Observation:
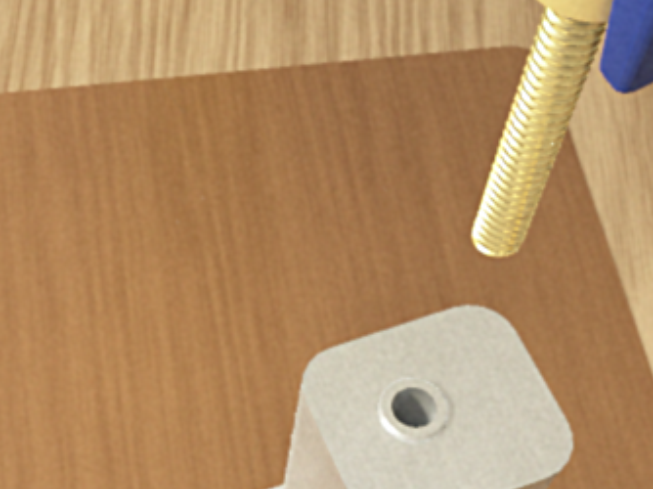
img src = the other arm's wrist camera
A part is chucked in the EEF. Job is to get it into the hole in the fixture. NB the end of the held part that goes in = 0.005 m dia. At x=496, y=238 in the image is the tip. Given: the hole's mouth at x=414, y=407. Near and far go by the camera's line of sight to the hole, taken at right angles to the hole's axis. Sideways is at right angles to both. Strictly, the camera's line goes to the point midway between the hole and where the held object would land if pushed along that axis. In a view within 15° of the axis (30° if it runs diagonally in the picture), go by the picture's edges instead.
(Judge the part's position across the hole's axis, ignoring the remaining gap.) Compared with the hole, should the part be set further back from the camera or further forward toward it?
Further back
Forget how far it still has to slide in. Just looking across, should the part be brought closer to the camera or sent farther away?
farther away
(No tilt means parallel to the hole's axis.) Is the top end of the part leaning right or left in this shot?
Left.
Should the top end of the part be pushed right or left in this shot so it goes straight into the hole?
Right.
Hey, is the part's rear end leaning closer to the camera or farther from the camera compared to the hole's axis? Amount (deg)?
farther, 2°
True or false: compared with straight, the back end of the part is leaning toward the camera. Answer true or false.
false
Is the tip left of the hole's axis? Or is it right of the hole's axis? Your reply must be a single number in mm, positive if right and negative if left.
1.4
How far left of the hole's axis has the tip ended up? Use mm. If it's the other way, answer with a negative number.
-1.4
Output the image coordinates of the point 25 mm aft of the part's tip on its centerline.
x=574, y=21
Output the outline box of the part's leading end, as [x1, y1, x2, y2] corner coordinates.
[472, 219, 521, 258]
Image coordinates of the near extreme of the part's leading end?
x=489, y=256
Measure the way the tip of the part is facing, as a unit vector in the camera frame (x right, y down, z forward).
[0.01, 0.43, 0.90]
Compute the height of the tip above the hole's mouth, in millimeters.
39.6 mm
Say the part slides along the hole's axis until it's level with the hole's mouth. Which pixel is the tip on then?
x=419, y=423
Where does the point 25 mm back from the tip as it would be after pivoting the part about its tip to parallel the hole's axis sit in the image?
x=583, y=31
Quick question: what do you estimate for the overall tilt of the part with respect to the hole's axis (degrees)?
3°
